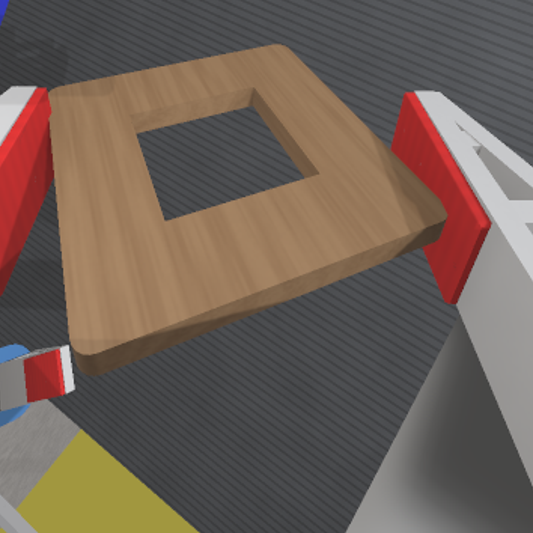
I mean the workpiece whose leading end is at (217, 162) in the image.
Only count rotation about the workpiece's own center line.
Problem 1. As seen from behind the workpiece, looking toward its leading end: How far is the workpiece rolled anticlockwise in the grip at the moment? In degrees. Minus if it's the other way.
21.8
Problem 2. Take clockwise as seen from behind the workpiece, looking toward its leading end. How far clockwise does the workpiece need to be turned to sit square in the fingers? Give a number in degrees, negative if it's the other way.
21.8
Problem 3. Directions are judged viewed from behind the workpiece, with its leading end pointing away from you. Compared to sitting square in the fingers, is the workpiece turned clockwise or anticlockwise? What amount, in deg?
21.8° anticlockwise
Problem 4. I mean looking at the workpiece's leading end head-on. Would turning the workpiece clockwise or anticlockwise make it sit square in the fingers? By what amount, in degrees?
21.8° anticlockwise
